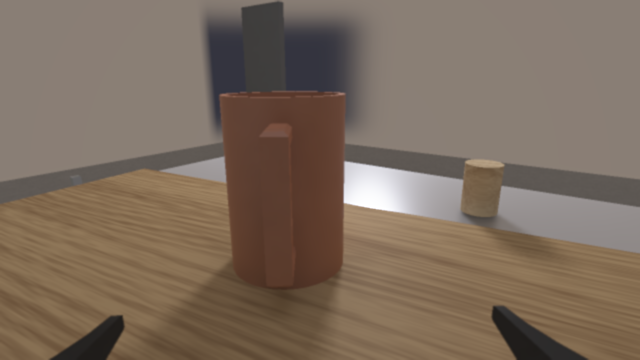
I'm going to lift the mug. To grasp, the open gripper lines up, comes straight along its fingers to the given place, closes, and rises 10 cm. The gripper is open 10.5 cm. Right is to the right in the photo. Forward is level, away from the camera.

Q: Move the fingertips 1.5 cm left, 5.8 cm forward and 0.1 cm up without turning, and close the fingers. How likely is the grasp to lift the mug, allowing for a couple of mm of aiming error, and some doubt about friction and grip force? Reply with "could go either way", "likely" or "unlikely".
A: could go either way

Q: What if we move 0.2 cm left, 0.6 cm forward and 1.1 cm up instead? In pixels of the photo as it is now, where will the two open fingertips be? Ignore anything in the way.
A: (123, 273) and (481, 266)
